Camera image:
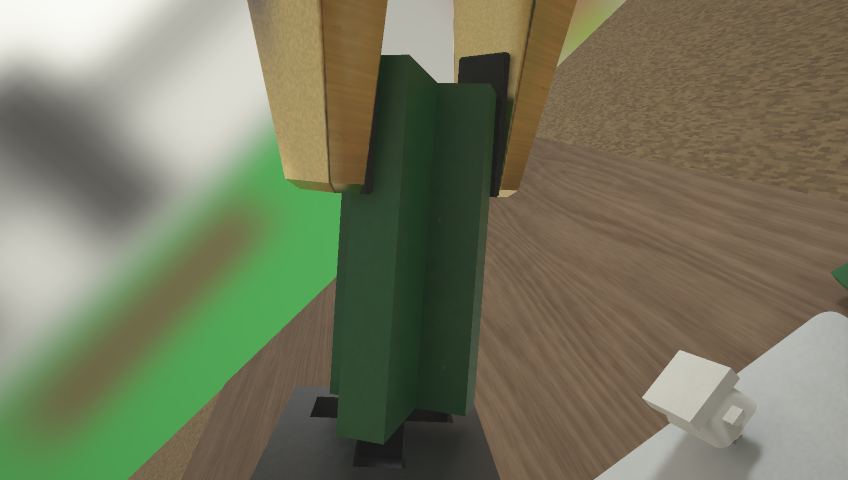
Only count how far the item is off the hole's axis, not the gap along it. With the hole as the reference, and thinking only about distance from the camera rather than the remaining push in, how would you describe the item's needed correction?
Further from the camera

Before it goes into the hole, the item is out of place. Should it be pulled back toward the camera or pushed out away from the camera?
Pushed out

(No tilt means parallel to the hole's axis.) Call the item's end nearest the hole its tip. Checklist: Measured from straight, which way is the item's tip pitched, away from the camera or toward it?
The tip is pitched 3° toward the camera.

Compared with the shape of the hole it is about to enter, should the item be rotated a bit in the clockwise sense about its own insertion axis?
No

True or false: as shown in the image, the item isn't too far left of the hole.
True
